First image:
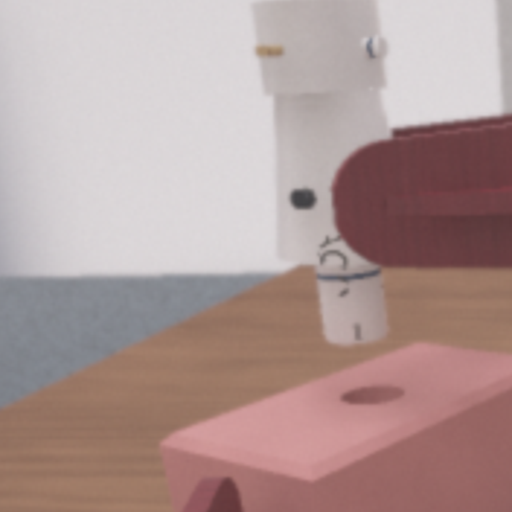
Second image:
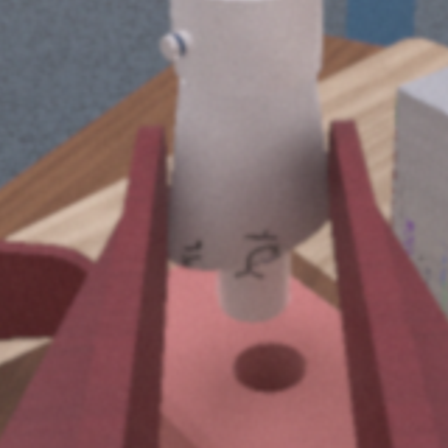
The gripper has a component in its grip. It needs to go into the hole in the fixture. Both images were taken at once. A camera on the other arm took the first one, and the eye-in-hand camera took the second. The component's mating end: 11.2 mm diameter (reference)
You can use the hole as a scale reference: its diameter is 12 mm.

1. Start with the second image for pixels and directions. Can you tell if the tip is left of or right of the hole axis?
left
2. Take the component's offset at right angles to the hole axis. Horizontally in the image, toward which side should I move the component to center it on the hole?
The right.
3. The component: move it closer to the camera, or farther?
Closer
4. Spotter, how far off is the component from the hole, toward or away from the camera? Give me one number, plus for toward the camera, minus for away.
-2 mm
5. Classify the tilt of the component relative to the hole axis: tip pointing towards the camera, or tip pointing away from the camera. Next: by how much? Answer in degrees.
0°
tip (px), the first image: (357, 336)
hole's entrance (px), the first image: (372, 394)
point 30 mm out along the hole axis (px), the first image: (353, 231)
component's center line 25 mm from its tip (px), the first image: (339, 192)
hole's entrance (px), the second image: (269, 366)
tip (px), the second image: (253, 301)
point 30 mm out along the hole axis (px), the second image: (266, 210)
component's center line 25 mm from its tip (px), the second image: (250, 163)
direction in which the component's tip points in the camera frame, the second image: [0.00, 0.87, 0.50]
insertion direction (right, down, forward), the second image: [0.00, 0.87, 0.50]
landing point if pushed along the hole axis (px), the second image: (255, 359)
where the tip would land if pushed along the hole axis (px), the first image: (365, 399)
